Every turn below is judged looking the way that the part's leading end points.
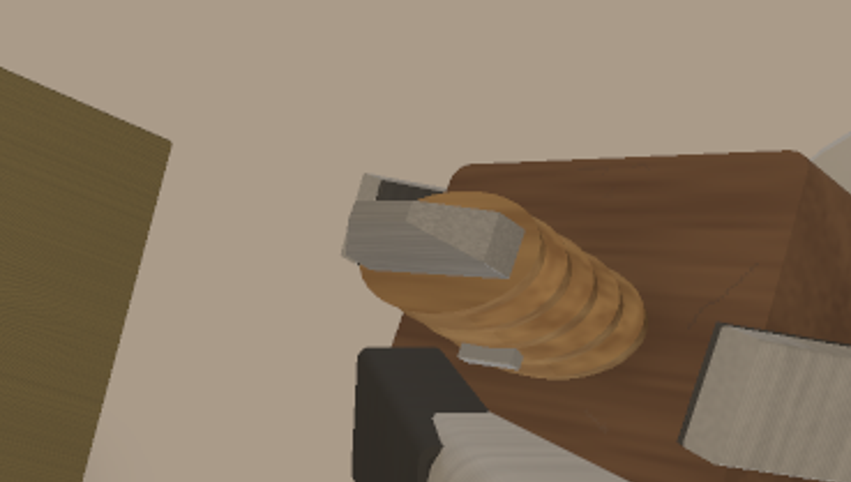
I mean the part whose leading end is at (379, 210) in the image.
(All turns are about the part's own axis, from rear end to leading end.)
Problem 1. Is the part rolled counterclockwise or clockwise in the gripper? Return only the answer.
clockwise
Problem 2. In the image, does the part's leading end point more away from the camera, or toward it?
toward
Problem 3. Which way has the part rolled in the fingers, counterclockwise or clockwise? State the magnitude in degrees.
clockwise, 17°
